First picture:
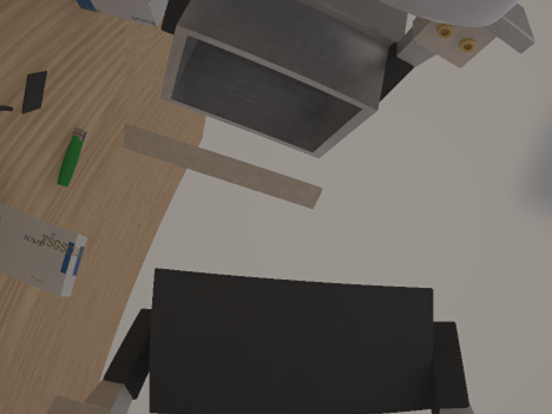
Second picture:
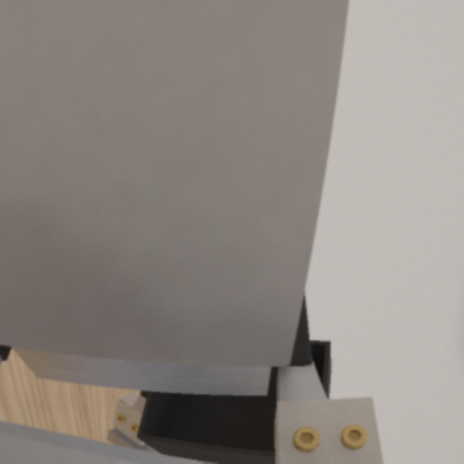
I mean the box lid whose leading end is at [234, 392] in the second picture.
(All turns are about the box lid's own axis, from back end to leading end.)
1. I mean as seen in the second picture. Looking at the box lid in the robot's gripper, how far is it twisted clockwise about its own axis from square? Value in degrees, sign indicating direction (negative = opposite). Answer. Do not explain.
-24

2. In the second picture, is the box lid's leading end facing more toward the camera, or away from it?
Toward
